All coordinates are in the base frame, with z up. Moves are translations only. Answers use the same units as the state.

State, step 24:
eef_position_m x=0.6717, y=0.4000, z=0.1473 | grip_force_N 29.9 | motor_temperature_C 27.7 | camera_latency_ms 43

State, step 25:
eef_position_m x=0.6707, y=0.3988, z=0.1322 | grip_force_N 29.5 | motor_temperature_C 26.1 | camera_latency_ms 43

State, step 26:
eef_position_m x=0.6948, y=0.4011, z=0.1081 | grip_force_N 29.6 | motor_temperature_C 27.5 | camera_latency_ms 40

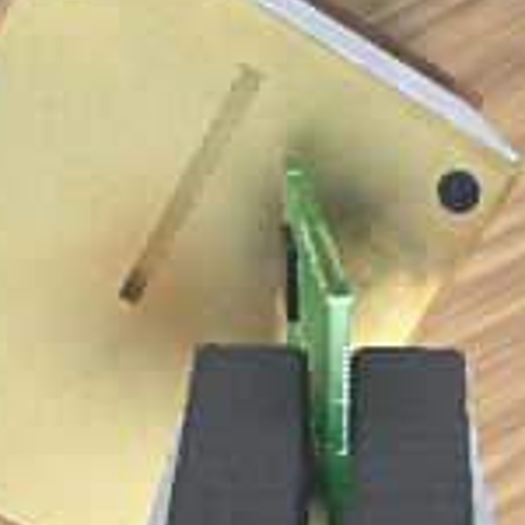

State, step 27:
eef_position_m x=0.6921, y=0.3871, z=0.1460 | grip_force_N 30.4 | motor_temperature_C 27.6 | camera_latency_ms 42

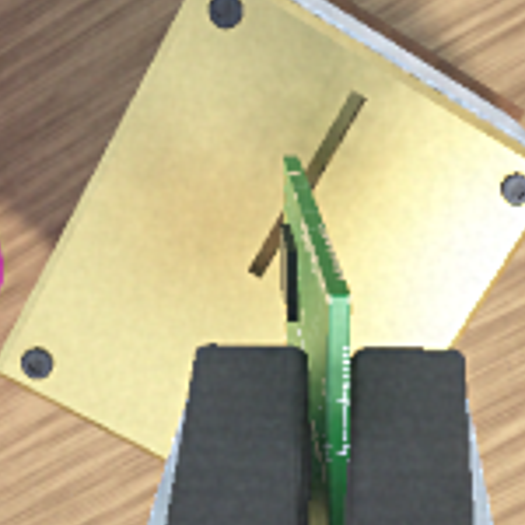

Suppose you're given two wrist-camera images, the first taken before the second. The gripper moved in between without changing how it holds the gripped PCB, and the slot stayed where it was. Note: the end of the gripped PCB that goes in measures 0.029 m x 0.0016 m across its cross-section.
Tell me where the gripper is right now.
x=0.6921, y=0.3871, z=0.1460
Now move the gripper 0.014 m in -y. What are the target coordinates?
x=0.6921, y=0.3731, z=0.1460
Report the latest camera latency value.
42 ms
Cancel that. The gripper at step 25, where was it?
x=0.6707, y=0.3988, z=0.1322
